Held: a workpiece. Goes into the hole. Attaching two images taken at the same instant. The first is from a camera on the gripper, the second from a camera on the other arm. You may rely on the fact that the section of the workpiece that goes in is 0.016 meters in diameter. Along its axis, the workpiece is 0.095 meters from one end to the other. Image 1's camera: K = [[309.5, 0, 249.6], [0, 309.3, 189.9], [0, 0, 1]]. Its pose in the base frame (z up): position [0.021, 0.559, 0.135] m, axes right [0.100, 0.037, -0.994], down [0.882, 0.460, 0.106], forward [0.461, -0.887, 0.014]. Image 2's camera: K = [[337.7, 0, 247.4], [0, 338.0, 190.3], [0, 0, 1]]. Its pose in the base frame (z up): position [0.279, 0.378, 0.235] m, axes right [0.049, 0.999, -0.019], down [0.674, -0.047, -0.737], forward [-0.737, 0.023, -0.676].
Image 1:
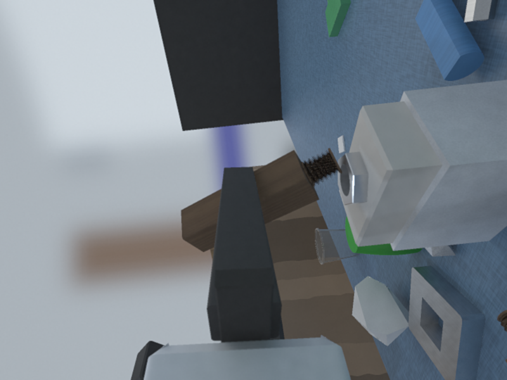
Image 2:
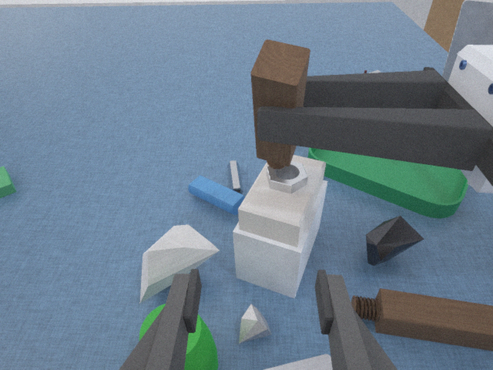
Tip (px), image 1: [336, 160]
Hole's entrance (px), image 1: [344, 180]
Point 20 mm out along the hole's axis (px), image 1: [307, 184]
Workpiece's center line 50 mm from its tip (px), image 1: [255, 199]
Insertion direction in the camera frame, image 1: [0.99, -0.11, -0.01]
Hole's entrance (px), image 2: [286, 171]
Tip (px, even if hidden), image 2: [277, 159]
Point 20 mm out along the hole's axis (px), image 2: [288, 147]
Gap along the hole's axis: 3.2 mm
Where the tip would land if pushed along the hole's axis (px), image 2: [277, 163]
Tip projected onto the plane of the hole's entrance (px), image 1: [342, 159]

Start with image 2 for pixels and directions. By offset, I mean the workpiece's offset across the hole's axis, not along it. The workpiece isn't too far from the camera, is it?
Yes, it is.

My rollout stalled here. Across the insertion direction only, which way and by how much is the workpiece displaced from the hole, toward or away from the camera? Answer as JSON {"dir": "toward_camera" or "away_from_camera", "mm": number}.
{"dir": "away_from_camera", "mm": 8.5}

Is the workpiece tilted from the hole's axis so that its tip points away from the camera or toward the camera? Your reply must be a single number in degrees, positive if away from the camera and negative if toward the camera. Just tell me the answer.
25.2

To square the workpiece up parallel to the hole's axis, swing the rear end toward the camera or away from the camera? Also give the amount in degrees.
Away, 25.2 degrees

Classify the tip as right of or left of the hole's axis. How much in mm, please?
Left, 7.2 mm

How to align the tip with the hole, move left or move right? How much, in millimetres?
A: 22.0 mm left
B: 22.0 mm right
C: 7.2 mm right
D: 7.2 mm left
C
